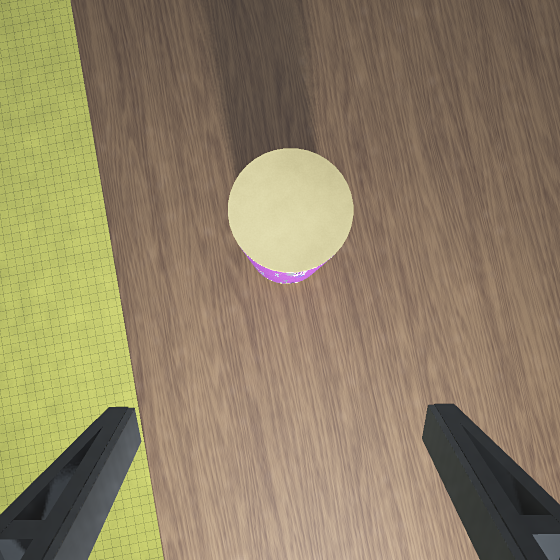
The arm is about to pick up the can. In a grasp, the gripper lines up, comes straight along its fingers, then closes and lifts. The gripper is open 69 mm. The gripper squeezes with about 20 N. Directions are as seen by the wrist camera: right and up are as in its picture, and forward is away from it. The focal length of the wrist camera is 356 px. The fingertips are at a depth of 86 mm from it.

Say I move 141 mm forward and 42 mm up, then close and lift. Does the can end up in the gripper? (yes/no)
no

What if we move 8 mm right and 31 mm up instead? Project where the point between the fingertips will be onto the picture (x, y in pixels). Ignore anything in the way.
(314, 295)

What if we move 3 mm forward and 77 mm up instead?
(281, 111)
